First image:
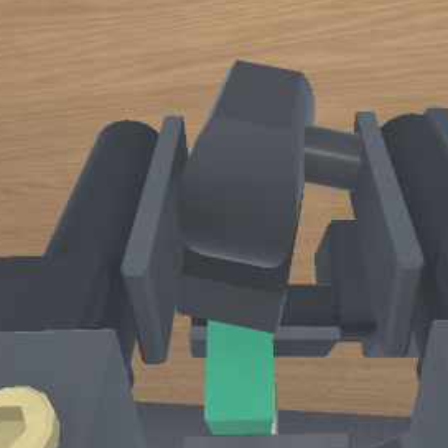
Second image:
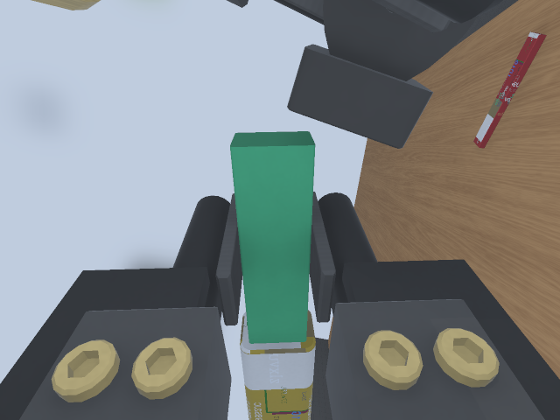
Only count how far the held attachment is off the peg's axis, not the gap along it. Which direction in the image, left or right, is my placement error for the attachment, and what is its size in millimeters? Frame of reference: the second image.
Right, 12.7 mm
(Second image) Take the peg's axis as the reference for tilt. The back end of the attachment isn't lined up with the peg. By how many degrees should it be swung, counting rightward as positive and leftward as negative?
-17°
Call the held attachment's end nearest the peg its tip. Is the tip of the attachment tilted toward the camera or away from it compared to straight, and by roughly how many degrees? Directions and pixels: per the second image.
Away from the camera, 4°
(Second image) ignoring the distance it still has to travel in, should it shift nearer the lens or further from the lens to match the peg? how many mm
nearer the lens, 1.6 mm
